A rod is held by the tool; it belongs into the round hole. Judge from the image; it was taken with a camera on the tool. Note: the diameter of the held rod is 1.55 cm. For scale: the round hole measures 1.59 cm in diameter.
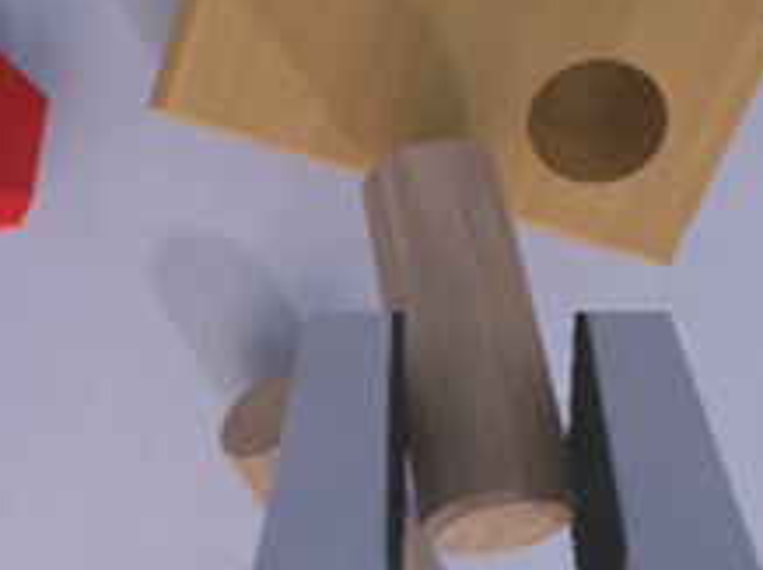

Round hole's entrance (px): (597, 123)
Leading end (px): (428, 171)
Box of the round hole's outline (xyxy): [527, 59, 668, 184]
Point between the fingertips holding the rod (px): (487, 400)
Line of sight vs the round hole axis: 28 degrees
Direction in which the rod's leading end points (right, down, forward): [-0.17, -0.80, 0.58]
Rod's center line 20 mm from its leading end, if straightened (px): (429, 272)
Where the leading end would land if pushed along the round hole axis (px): (428, 148)
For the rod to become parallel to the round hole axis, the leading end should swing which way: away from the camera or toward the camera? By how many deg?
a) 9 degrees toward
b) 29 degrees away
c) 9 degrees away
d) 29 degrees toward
b
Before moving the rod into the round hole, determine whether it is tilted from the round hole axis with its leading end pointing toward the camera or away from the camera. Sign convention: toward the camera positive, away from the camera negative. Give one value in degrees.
29
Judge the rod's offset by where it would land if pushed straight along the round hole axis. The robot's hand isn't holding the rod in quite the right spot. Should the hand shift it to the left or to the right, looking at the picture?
It should shift it to the right.
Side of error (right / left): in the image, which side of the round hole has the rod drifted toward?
Left
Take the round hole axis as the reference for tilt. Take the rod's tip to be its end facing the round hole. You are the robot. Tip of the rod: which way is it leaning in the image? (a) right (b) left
b
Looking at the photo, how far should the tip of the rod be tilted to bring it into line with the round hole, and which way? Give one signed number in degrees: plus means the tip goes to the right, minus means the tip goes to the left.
6°
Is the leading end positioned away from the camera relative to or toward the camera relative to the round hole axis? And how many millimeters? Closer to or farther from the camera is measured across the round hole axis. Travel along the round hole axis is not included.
Away, 0.7 mm
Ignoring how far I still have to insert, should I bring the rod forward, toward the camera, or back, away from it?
I should bring it forward.
